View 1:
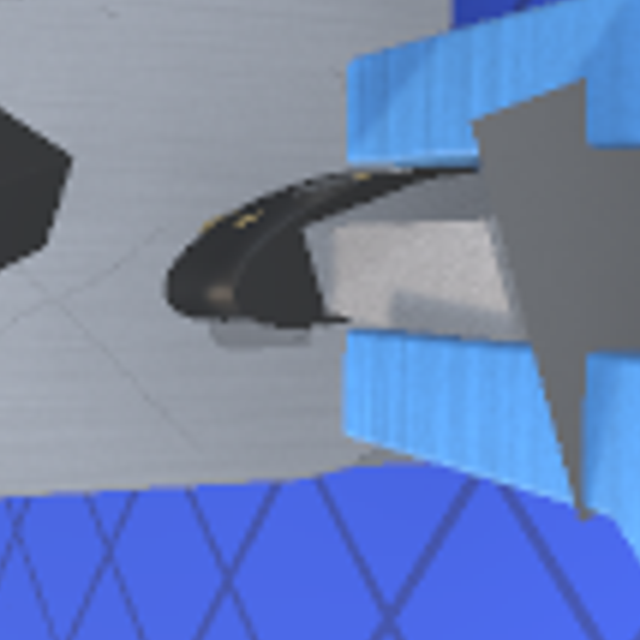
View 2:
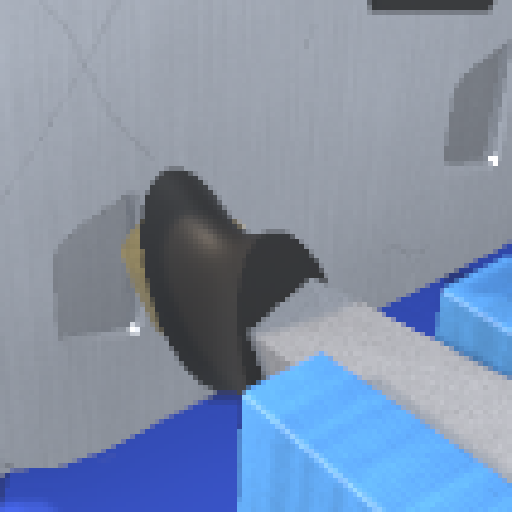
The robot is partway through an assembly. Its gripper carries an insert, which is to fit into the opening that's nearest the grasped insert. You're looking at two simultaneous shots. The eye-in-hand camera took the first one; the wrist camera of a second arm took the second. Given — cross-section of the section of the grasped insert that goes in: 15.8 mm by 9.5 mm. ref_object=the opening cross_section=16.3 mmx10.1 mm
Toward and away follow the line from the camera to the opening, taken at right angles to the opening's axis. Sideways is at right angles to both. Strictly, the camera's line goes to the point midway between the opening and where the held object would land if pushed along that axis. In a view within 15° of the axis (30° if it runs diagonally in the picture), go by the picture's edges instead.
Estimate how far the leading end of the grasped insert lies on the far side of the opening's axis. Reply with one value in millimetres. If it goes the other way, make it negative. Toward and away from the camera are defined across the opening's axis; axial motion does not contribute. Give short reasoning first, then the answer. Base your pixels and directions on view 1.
View 1: tip at (261, 243), opening at (267, 292)
View 2: tip at (156, 255), opening at (101, 279)
Let g be the gap along the axis, d the offset away from view 1's camera, and s the offset downward in view 1
s ≈ -5.1 mm
In view 1 it looks -0.8 mm out along the axis: 0.5 g + 0.87 d + 0.02 s = -0.8
In view 2 it looks 3.1 mm out along the axis: 0.73 g + 0.51 d - 0.45 s = 3.1
Solving: g = 2.8 mm, d = -2.4 mm
Answer: -2.4

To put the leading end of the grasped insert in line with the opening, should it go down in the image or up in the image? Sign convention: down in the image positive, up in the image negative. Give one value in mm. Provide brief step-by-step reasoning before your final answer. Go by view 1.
Tip at (261, 243), opening at (267, 292)
Gap along the axis ≈ 2.8 mm
Pushed straight in, it lands at (248, 243)
Its miss has a component of 48.7 px up in the image
Scale that way ≈ 9.59 px/mm
Offset = 48.7 / 9.59 = 5.1 mm
Answer: 5.1

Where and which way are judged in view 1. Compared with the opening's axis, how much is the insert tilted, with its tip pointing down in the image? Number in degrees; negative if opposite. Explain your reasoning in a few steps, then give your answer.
Tip at (261, 243)
50 mm back along its center line: (585, 246)
If it were straight, that would be at (585, 246)
The difference has a component of 0.0 px up in the image
At about 13.06 px/mm, that's 0.0 / 13.06 = 0.0 mm
Its back end leans asin(0.0 / 50) = 0° that way
Answer: 0

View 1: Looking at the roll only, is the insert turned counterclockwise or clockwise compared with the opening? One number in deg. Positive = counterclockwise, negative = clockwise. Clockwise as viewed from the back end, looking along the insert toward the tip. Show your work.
Across its tip, its midline runs from (251, 209) to (271, 277)
Matched to the opening, that would run from (262, 207) to (261, 279)
So it's rolled about 19° counterclockwise
Answer: 19

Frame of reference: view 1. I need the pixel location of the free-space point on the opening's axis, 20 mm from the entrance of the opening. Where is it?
(372, 299)

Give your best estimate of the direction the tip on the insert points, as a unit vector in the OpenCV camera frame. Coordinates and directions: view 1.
[-0.46, 0.02, 0.89]

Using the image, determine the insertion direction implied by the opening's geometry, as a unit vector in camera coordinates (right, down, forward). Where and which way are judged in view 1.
[-0.46, 0.02, 0.89]

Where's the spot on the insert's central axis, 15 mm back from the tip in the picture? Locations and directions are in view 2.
(250, 322)

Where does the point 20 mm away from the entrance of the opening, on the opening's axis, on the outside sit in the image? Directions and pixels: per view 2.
(224, 373)

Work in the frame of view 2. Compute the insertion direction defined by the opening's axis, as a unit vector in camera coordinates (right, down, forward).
[-0.62, -0.49, 0.62]

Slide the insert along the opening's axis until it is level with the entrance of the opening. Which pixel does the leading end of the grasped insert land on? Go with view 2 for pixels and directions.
(139, 244)
